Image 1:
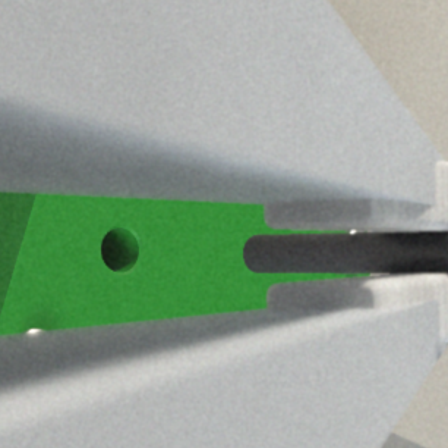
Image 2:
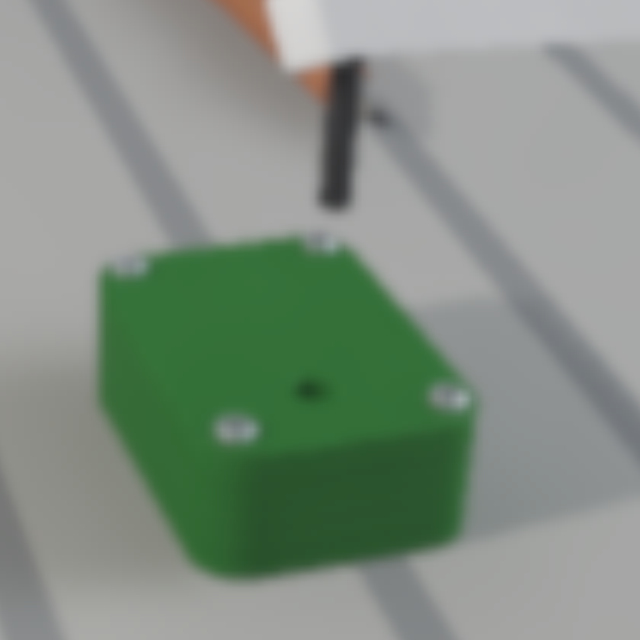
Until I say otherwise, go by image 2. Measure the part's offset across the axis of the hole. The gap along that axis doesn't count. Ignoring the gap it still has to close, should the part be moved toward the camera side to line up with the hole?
Yes
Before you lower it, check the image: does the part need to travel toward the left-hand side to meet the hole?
Yes
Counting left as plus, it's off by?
-1 mm
